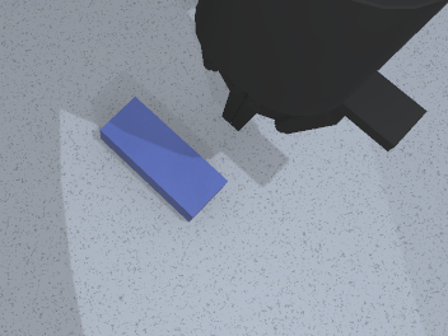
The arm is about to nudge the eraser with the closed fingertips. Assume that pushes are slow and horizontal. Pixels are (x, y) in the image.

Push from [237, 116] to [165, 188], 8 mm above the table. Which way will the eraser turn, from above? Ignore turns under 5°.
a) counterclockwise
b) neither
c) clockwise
c
